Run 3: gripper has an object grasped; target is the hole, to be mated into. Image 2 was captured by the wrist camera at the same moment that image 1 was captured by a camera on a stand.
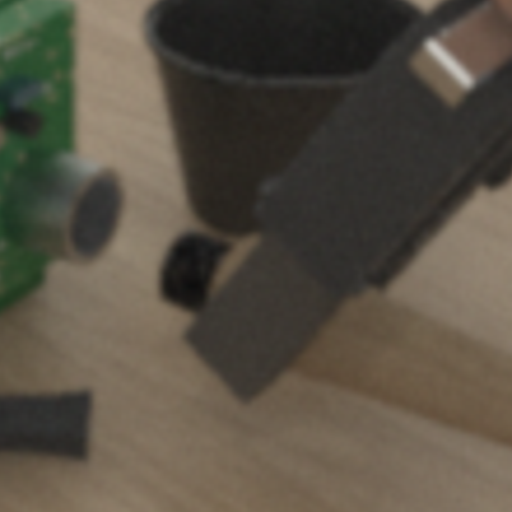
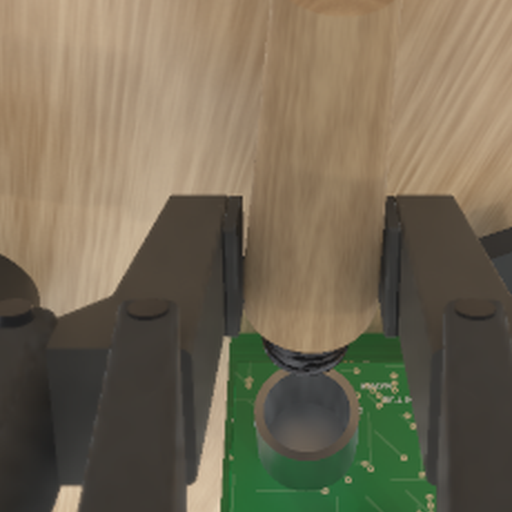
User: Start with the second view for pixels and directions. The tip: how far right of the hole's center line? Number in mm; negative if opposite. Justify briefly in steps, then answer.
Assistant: Tip at (305, 338), hole at (307, 410)
Gap along the axis ≈ 19.9 mm
Pushed straight in, it lands at (305, 388)
Its miss has a component of 1.5 px left
Scale that way ≈ 5.2 px/mm
Offset = 1.5 / 5.2 = 0.3 mm
So: -0.3
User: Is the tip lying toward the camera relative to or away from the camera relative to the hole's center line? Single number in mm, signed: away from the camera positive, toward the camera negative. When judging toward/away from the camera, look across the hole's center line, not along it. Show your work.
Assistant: The second view: tip at (305, 338), hole at (307, 410)
The first view: tip at (180, 265), hole at (95, 217)
Let g be the gap along the axis, d the offset away from the second view's camera, and s the offset to the right in the second view
s ≈ -0.3 mm
In the second view it looks 12.4 mm out along the axis: 0.42 g + 0.91 d = 12.4
In the first view it looks 18.4 mm out along the axis: 0.86 g + 0.28 d - 0.44 s = 18.4
Solving: g = 19.8 mm, d = 4.5 mm
So: 4.5
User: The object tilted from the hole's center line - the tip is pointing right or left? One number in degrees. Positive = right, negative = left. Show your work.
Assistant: Tip at (305, 338)
50 mm back along its center line: (322, 149)
If it were straight, that would be at (305, 159)
The difference has a component of 17.7 px right
At about 7.31 px/mm, that's 17.7 / 7.31 = 2.4 mm
Its rear end leans asin(2.4 / 50) = 3° that way, so its tip points left
So: -3
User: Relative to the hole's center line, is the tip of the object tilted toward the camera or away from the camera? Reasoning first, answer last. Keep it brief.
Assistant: If it were straight, the object would be seen about 29° from end-on
It's seen about 31° from end-on
Its rear end leans 31 - 29 = 2° away from the camera, so its tip points toward the camera
So: Toward
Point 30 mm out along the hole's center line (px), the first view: (224, 260)
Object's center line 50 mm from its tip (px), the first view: (399, 356)
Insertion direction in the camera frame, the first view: [-0.82, -0.25, 0.52]
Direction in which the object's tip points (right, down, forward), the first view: [-0.79, -0.30, 0.54]
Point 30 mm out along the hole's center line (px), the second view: (307, 333)
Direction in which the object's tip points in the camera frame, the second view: [-0.05, 0.63, 0.78]
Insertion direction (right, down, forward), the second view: [0.00, 0.60, 0.80]
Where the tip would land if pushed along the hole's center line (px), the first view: (96, 237)
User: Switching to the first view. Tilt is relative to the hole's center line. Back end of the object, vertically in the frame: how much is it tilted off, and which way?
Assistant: 3°, down
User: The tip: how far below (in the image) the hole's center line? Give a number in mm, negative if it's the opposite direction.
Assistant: 3.7
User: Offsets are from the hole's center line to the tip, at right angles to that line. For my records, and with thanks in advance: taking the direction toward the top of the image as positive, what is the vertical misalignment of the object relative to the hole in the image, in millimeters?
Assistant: -3.7 mm
